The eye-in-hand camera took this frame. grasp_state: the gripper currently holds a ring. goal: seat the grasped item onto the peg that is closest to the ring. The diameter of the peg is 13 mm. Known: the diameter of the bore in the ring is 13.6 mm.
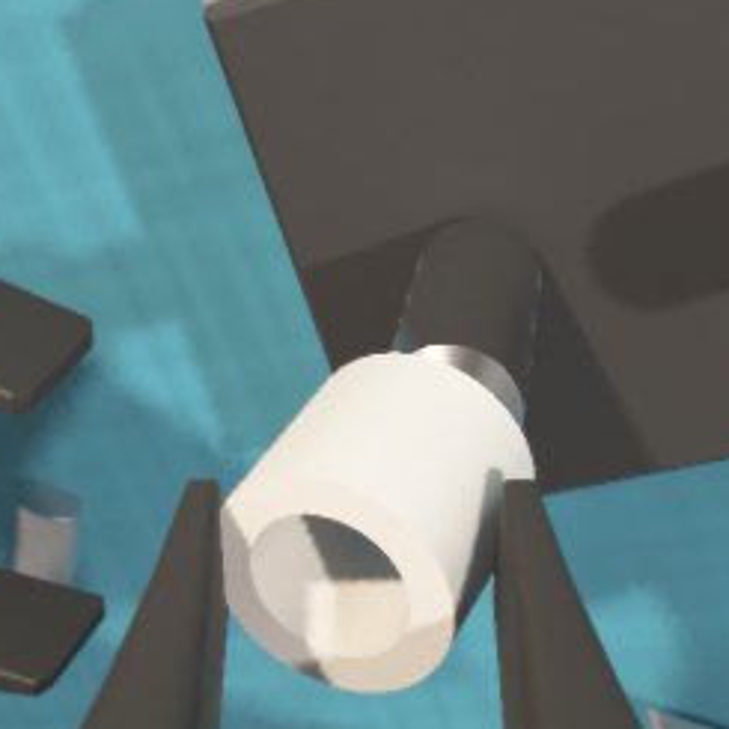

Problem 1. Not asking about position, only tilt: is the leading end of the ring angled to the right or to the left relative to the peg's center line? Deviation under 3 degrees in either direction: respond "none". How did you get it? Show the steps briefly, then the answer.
Leading end at (421, 457)
10 mm back along its center line: (374, 523)
If it were straight, that would be at (406, 518)
The difference has a component of 30.6 px to the left
At about 12.43 px/mm, that's 30.6 / 12.43 = 2.5 mm
Its rear end leans asin(2.5 / 10) = 14° that way, so its leading end points to the right
=> right

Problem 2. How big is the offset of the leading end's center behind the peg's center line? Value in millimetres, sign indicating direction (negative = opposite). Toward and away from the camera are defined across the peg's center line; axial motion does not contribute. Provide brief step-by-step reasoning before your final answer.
Leading end at (421, 457), peg at (447, 422)
Gap along the axis ≈ 4.0 mm
Pushed straight on, it lands at (426, 434)
Its miss has a component of 16.7 px away from the viewer
Scale that way ≈ 10.02 px/mm
Offset = 16.7 / 10.02 = 1.7 mm
=> 1.7

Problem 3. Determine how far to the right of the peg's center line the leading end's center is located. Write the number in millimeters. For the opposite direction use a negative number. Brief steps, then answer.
Leading end at (421, 457), peg at (447, 422)
Gap along the axis ≈ 4.0 mm
Pushed straight on, it lands at (426, 434)
Its miss has a component of 17.8 px to the left
Scale that way ≈ 11.48 px/mm
Offset = 17.8 / 11.48 = 1.6 mm
=> -1.6

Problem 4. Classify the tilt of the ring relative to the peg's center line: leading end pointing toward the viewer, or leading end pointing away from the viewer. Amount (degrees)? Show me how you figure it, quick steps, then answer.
Leading end at (421, 457)
10 mm back along its center line: (374, 523)
If it were straight, that would be at (406, 518)
The difference has a component of 14.4 px away from the viewer
At about 10.47 px/mm, that's 14.4 / 10.47 = 1.4 mm
Its rear end leans asin(1.4 / 10) = 8° that way, so its leading end points toward the viewer
=> toward, 8 degrees

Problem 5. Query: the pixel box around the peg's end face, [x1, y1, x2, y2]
[396, 376, 498, 466]

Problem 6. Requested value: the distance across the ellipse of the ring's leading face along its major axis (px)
241 px

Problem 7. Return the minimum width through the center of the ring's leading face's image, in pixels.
182 px

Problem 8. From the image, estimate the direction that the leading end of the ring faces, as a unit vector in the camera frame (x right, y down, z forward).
[0.40, -0.53, 0.74]
